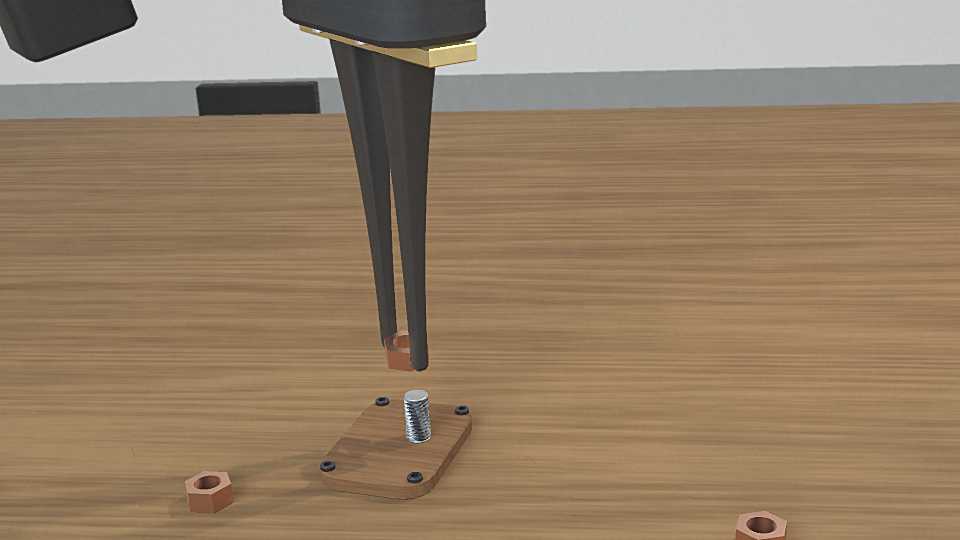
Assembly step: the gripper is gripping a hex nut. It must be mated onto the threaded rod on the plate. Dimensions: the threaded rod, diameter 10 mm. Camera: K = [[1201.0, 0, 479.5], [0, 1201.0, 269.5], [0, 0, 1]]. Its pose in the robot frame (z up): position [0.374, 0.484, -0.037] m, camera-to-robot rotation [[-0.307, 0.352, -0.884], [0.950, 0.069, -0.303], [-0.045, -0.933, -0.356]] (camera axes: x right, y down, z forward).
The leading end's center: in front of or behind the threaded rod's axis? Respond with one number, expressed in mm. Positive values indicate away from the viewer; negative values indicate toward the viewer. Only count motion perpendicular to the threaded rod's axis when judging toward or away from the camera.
4
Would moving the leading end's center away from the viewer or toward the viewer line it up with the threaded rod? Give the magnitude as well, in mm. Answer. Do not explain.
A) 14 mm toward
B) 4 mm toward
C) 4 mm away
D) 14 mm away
B
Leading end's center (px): x=407, y=360
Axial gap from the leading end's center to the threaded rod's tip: 14 mm
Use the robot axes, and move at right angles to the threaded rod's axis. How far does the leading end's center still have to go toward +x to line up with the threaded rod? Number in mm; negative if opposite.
3
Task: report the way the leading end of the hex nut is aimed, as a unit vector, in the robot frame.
[-0.11, -0.04, -0.99]
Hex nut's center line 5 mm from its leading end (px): x=406, y=349
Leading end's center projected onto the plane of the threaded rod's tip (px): x=409, y=390
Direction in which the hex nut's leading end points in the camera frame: [0.04, 0.89, 0.46]
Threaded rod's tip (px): x=415, y=394
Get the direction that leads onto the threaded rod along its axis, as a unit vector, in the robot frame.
[0.00, 0.00, -1.00]
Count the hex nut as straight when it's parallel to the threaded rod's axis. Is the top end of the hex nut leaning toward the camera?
Yes
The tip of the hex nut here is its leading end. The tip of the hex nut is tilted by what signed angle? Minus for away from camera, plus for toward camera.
-7°
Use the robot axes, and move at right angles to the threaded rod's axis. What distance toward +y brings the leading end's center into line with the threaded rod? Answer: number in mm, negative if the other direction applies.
4
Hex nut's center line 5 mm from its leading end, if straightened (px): x=406, y=348
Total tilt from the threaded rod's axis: 7°
